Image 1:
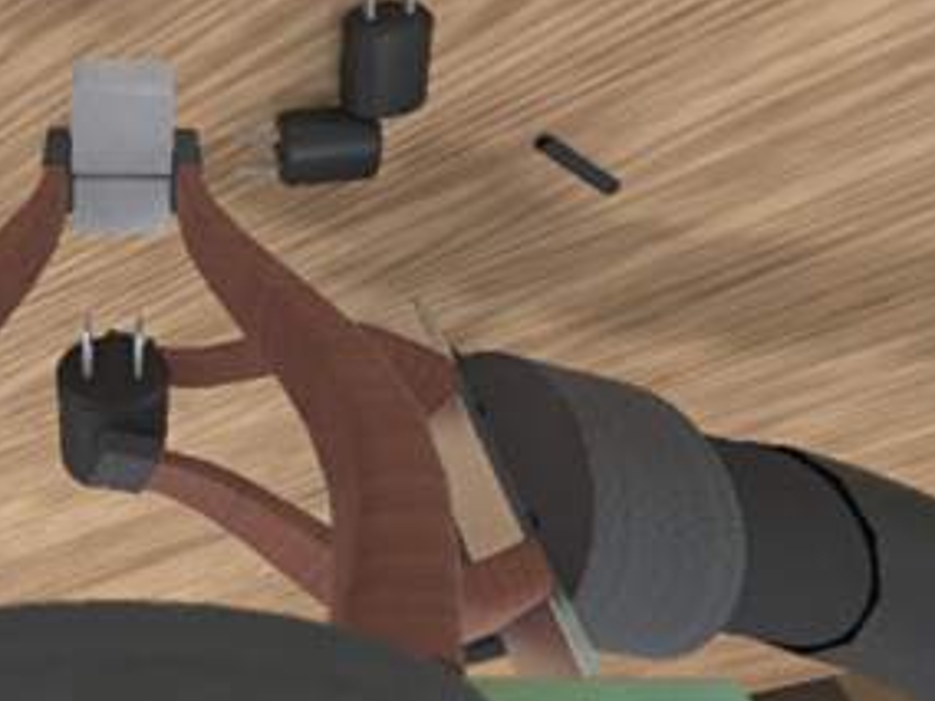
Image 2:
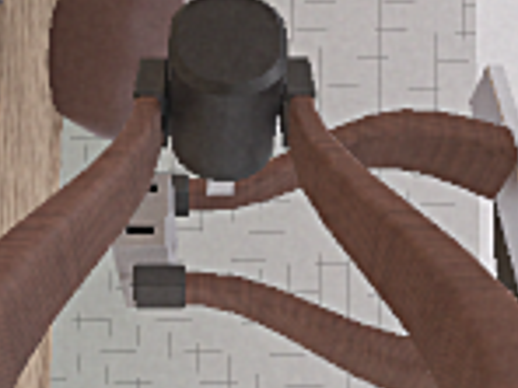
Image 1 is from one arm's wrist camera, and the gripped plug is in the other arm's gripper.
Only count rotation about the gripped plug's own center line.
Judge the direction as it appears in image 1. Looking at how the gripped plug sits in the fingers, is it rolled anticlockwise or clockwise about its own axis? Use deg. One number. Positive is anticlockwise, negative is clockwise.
0
